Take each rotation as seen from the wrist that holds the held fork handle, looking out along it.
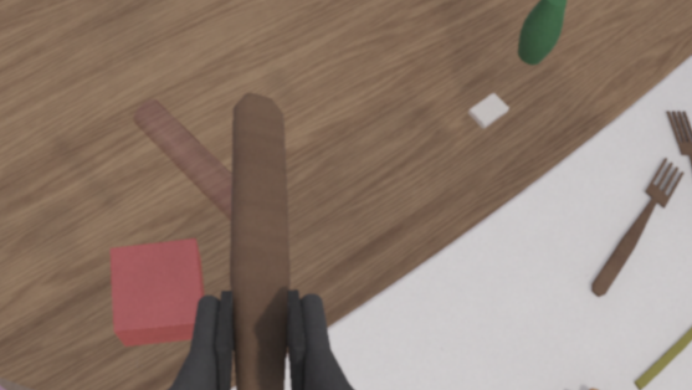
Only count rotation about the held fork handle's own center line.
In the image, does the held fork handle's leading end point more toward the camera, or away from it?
away
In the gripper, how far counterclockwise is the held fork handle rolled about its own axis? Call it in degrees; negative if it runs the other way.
-24
